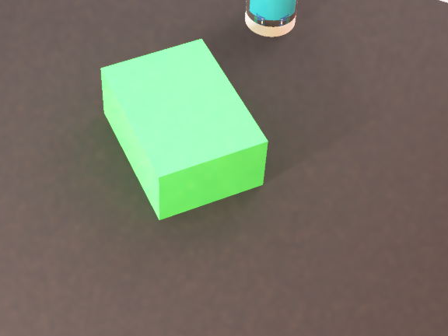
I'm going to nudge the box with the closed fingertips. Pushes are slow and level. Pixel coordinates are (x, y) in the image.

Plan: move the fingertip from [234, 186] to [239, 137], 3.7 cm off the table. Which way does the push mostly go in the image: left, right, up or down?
up

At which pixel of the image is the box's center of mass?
[181, 126]

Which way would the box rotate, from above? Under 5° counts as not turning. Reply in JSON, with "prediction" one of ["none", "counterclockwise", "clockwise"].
{"prediction": "counterclockwise"}
